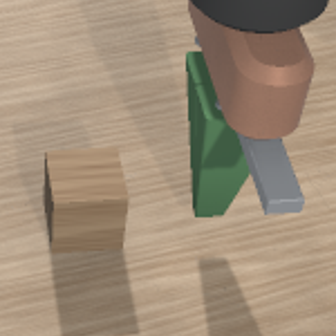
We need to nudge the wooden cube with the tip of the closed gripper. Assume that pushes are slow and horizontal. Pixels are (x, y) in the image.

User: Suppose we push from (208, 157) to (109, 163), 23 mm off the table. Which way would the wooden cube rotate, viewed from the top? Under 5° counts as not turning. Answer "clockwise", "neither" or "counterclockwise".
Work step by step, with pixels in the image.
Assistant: In the image, it goes mostly left.
The center of mass is at (84, 200). Projected to the push's height, it's at (85, 184).
The push's line passes above the center of mass.
Pushing left, above the center of mass, turns it counterclockwise.
Answer: counterclockwise
